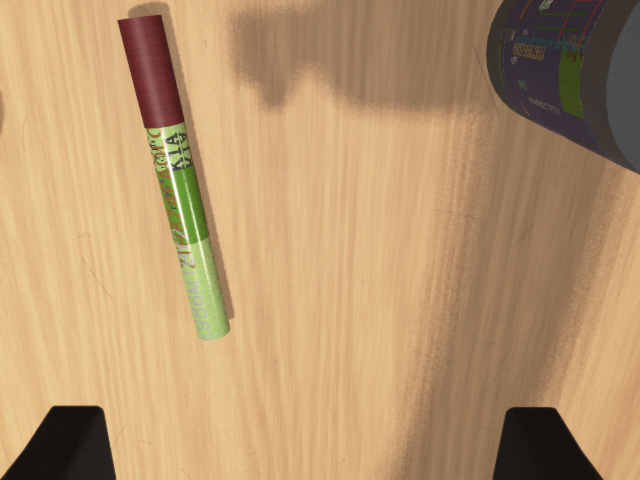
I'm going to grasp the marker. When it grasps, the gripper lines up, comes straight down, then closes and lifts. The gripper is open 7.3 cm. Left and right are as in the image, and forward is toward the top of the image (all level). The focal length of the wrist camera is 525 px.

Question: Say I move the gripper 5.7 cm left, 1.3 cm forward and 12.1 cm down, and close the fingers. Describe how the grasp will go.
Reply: The fingers miss it, and close on air.

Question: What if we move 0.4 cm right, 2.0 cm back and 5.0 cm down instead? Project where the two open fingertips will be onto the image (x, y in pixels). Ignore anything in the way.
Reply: (197, 365) and (448, 366)

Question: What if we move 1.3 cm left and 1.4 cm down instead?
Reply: (73, 393) and (415, 394)
